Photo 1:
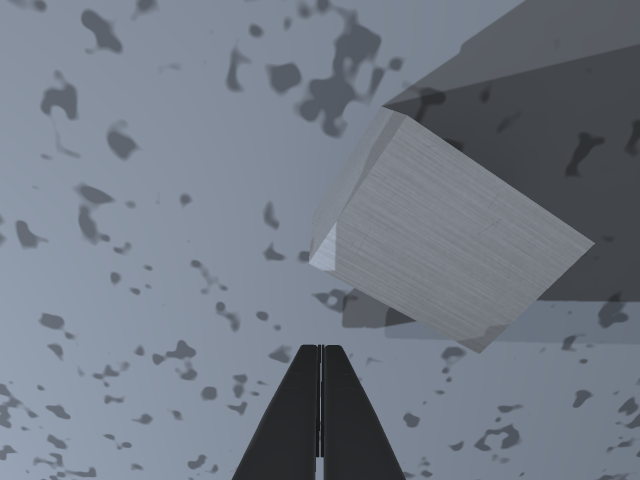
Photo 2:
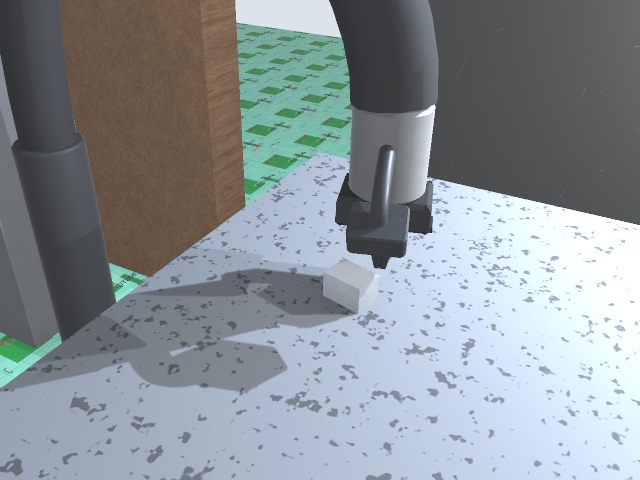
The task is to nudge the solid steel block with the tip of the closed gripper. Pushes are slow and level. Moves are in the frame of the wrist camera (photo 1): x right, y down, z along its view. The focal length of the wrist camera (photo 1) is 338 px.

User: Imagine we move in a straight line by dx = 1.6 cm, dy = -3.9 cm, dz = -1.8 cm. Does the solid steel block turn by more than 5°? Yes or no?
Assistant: Yes
